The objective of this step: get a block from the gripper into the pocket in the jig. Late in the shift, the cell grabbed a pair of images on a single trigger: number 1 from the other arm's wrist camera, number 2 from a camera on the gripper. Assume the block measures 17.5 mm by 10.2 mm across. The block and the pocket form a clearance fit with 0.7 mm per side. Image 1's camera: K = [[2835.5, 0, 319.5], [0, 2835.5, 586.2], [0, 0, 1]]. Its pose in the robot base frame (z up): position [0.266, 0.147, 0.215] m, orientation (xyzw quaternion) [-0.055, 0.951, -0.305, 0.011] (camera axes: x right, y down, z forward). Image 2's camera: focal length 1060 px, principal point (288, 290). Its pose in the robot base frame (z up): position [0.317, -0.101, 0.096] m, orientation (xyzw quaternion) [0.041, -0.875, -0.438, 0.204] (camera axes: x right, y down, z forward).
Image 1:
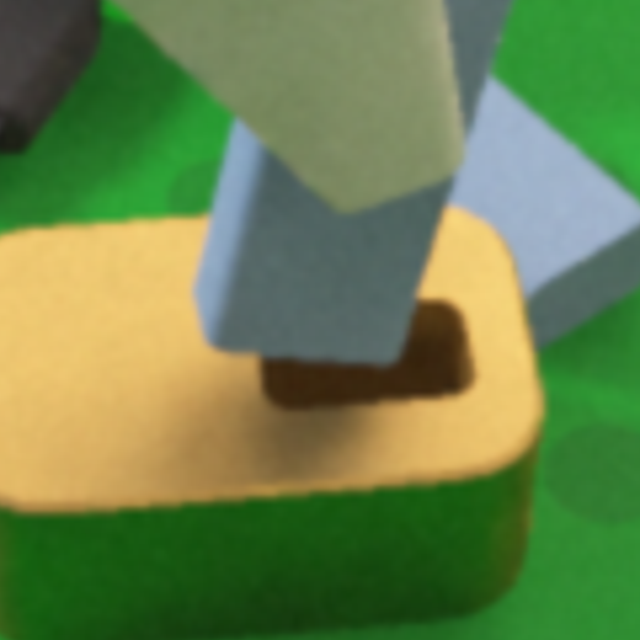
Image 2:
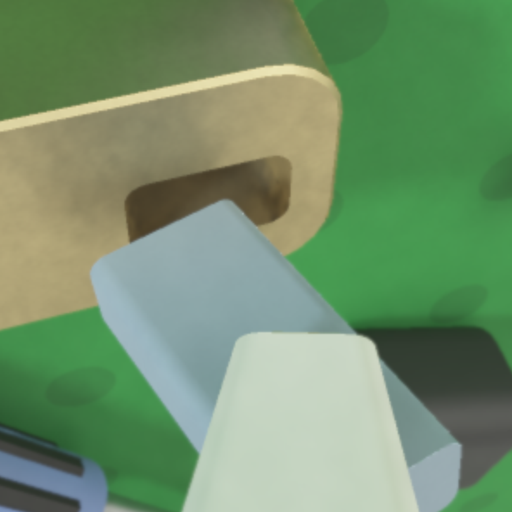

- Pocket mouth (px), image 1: (364, 353)
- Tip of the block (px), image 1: (295, 322)
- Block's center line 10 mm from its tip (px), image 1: (322, 229)
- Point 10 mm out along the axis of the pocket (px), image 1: (367, 277)
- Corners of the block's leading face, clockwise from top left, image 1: (189, 278), (380, 292), (403, 366), (206, 352)
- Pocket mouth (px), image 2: (210, 204)
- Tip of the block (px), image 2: (169, 261)
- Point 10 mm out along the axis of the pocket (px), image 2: (236, 274)
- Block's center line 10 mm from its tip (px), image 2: (215, 318)
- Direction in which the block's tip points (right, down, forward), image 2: [-0.54, -0.59, 0.60]
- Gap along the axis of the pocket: 5.8 mm
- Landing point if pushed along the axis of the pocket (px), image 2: (155, 221)
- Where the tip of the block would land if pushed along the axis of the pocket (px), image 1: (295, 365)

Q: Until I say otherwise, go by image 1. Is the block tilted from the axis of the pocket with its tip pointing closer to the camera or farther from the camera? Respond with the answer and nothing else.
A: Closer

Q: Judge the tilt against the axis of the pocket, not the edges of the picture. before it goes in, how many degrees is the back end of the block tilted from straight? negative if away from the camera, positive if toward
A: -12°

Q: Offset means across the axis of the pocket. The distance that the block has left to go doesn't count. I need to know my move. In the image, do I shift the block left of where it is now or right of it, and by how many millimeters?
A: Right of it, 6.1 mm

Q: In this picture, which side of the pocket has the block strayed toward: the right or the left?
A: It has strayed toward the left.

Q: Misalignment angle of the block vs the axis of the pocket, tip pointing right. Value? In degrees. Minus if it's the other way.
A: -12

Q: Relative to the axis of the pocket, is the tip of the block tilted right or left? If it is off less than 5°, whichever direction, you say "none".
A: Left

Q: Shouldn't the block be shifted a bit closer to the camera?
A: No

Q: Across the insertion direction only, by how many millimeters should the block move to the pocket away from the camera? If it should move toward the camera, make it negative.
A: +1.6 mm

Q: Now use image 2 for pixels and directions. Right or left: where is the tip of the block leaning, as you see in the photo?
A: left

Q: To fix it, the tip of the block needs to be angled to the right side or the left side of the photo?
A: It needs to be angled to the right side.
